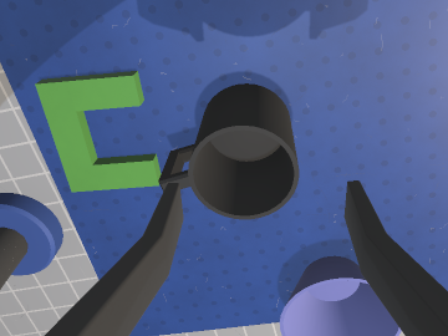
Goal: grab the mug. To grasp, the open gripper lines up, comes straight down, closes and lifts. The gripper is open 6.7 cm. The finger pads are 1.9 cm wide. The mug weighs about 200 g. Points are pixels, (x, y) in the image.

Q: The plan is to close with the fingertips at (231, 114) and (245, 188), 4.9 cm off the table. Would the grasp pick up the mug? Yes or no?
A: No
